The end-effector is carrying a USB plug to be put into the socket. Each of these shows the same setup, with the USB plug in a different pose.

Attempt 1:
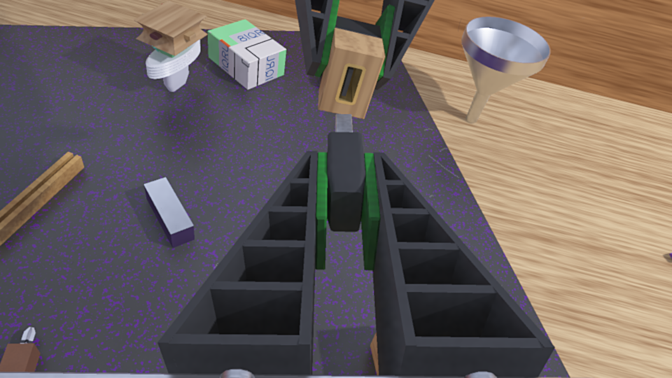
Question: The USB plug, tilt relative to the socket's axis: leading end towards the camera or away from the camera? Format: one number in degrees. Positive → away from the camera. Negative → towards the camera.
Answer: 1
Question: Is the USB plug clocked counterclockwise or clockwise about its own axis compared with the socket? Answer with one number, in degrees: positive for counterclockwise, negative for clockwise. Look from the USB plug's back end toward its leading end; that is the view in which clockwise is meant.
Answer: 12
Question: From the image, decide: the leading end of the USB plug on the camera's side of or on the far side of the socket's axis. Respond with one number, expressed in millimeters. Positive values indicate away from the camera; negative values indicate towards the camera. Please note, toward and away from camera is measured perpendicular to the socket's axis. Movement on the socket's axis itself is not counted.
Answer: 3.7
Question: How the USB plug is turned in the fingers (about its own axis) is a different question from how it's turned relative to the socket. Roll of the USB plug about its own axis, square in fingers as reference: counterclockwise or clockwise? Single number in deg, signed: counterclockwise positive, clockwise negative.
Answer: 0
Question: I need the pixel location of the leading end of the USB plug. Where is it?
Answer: (342, 131)
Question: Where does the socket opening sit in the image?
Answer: (350, 84)
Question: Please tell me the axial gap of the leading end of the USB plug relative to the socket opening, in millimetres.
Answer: 20.0

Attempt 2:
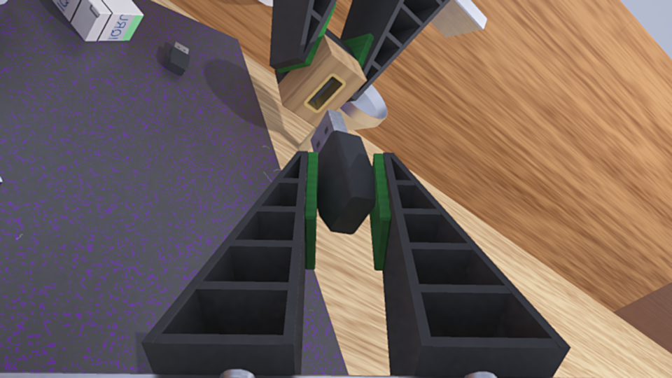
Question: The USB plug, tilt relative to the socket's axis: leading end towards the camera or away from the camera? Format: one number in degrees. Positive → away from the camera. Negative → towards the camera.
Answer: -4
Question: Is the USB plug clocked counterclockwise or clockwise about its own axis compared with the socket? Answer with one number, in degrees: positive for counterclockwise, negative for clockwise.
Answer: 18
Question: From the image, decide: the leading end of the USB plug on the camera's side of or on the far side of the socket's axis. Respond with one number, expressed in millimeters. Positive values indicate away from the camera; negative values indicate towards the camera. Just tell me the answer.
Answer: -1.8
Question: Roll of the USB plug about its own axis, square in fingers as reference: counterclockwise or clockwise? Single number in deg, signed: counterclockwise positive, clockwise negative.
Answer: -25
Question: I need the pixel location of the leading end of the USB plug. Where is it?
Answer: (325, 126)
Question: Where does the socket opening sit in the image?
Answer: (324, 93)
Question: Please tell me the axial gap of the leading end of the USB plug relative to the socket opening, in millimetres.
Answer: 18.8

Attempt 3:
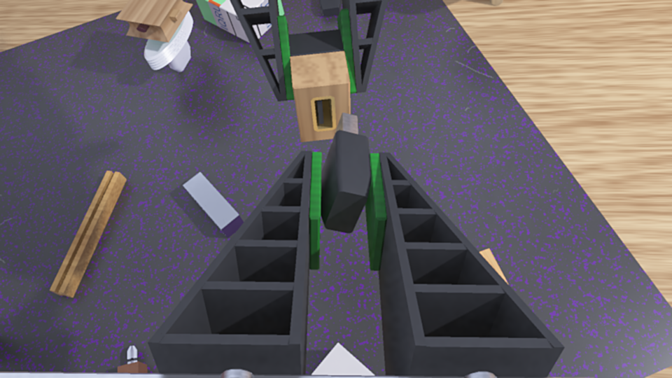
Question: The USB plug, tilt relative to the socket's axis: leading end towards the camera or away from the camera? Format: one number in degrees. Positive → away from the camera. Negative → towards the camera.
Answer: 14
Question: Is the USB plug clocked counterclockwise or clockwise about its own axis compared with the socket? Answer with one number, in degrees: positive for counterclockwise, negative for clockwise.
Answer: -19
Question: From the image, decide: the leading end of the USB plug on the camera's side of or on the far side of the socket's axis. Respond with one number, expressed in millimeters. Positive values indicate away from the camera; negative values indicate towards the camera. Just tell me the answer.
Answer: 2.4
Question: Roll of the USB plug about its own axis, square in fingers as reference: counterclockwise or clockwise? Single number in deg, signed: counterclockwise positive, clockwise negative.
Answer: -15
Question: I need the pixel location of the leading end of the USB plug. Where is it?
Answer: (343, 130)
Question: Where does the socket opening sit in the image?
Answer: (323, 114)
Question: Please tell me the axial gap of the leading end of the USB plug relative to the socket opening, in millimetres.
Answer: 5.2

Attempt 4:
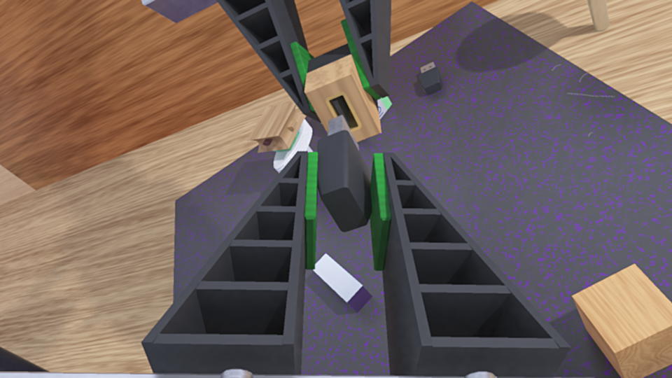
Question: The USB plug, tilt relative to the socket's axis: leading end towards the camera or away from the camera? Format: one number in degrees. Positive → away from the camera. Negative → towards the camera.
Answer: 0
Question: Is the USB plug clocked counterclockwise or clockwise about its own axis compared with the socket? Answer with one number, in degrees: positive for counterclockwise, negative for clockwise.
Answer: 0
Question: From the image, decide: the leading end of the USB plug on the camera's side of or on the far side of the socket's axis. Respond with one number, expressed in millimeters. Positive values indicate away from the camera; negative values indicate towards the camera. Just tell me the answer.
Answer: -0.1
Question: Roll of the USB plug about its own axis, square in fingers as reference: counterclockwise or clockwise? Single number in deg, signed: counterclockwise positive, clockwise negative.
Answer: 27
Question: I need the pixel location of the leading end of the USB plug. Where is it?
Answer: (343, 133)
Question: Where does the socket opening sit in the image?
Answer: (343, 113)
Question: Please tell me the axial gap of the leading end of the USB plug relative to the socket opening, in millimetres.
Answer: 11.6

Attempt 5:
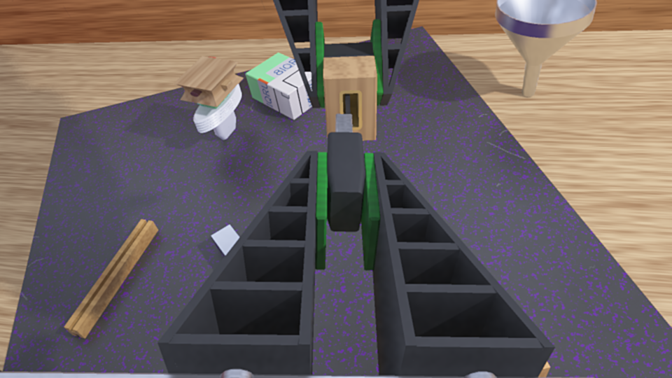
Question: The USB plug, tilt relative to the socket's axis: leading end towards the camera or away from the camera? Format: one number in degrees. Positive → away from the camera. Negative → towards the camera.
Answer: 0
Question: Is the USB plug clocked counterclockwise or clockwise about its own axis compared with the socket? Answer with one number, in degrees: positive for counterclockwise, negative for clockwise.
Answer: -4
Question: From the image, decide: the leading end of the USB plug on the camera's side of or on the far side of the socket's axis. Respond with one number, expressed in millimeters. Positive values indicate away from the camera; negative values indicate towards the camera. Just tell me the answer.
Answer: -0.2
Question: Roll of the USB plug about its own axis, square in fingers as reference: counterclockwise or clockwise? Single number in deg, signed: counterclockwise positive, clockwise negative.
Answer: 0
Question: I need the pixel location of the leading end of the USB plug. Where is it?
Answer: (342, 131)
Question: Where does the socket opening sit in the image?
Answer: (350, 110)
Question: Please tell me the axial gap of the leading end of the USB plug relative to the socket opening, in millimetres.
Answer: 11.0

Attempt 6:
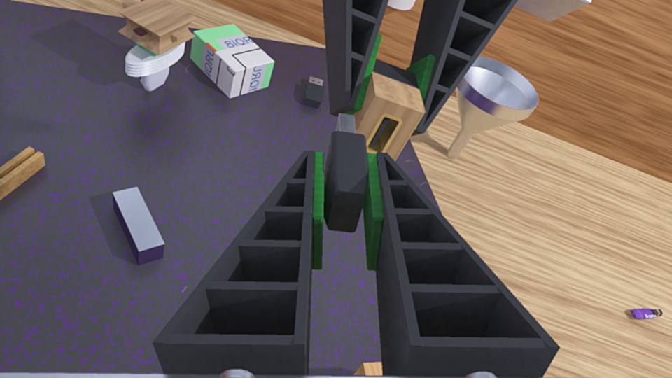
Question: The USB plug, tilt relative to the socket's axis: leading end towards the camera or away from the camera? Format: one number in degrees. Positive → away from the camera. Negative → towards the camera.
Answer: 0
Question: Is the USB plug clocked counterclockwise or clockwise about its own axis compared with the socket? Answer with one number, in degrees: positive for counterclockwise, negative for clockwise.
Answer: 12
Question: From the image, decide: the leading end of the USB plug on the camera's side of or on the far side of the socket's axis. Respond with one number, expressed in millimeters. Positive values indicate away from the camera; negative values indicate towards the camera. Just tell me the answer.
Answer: -2.9
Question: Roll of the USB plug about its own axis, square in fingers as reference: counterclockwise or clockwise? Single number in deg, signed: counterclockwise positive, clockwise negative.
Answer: -8
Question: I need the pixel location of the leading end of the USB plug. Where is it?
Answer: (343, 131)
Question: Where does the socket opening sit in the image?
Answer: (382, 135)
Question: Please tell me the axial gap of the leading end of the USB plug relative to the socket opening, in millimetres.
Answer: 0.1

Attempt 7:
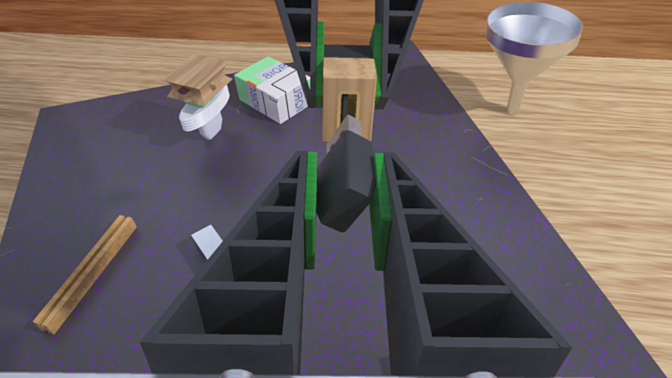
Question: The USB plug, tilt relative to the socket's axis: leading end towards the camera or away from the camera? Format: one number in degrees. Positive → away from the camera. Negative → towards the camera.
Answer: 0
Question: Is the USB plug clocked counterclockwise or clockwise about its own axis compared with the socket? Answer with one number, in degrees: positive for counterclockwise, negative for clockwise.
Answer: -29
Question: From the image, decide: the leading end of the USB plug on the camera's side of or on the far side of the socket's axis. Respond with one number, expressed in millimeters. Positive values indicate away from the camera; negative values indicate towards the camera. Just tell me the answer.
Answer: 0.4
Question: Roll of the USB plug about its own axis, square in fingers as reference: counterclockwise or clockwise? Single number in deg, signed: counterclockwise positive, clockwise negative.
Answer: -29
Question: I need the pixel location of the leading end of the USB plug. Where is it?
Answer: (343, 132)
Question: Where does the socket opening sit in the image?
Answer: (348, 111)
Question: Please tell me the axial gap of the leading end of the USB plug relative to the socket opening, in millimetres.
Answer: 11.0

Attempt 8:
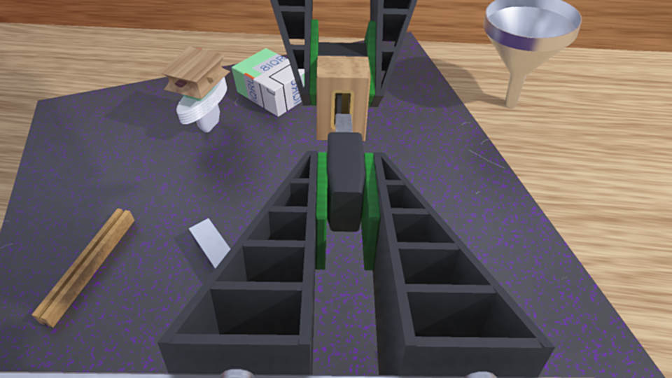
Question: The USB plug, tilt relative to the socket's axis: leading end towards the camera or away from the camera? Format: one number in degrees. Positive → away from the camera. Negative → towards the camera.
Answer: 0
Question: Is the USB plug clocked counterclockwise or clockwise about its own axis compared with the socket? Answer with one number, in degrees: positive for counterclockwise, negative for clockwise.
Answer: 0
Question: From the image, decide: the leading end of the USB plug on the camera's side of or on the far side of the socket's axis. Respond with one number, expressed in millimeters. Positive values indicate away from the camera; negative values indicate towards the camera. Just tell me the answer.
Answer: 0.0
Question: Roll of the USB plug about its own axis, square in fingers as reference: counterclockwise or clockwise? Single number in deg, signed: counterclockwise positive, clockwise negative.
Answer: 0
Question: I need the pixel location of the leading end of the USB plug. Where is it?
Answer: (342, 131)
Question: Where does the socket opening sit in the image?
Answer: (342, 110)
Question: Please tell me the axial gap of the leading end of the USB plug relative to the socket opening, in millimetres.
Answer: 11.2
